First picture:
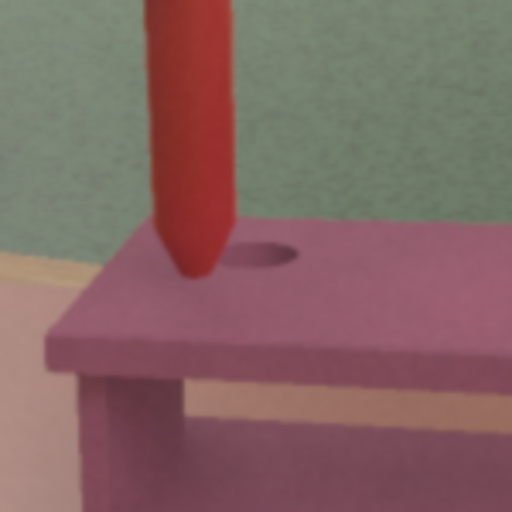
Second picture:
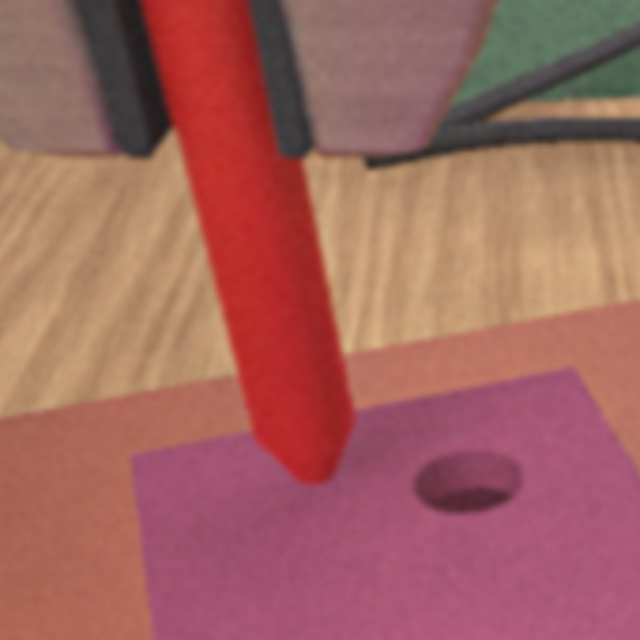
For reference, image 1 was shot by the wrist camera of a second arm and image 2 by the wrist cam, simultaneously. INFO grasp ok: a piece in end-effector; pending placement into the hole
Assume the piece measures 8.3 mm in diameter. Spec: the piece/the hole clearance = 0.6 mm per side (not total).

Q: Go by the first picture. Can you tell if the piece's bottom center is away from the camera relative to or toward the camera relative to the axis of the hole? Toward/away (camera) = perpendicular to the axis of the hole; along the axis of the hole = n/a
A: toward
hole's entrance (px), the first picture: (253, 255)
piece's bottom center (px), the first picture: (196, 273)
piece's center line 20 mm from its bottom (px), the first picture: (189, 63)
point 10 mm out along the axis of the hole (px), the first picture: (254, 156)
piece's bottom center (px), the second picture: (316, 474)
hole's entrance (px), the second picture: (468, 480)
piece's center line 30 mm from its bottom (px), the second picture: (235, 123)
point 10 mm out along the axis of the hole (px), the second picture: (455, 379)
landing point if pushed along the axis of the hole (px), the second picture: (319, 489)
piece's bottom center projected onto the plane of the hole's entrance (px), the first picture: (196, 289)
